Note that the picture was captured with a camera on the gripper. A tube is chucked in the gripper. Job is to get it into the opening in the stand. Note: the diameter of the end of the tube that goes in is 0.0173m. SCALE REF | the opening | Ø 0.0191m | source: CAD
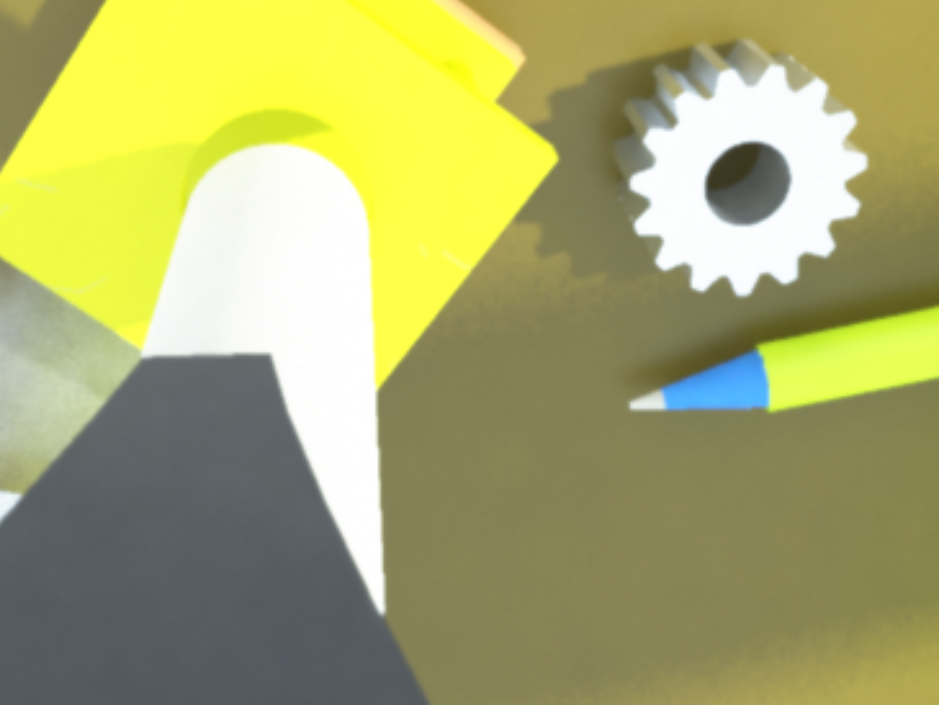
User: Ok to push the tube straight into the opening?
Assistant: Yes. It's lined up and straight, so guide it straight in.
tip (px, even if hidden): (275, 234)
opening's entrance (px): (276, 205)
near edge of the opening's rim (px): (289, 108)
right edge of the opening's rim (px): (371, 218)
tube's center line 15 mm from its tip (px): (268, 285)
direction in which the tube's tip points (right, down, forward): [0.04, -0.48, 0.88]
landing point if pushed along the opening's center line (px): (279, 206)
